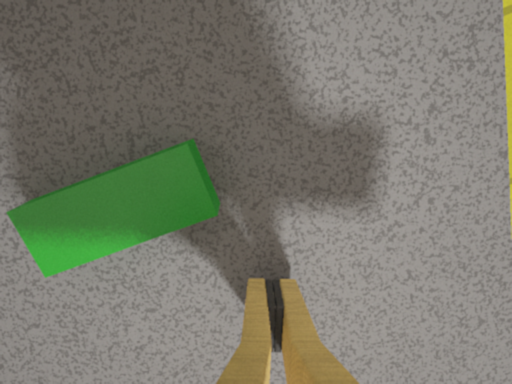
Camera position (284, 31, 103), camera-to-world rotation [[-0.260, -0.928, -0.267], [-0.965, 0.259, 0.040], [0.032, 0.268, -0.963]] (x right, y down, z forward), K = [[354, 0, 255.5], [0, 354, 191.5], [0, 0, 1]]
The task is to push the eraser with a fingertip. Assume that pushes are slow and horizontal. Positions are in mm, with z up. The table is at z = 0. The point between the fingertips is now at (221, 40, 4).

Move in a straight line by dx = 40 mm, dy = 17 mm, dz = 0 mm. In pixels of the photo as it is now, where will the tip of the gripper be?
(179, 195)

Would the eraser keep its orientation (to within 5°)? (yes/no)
no
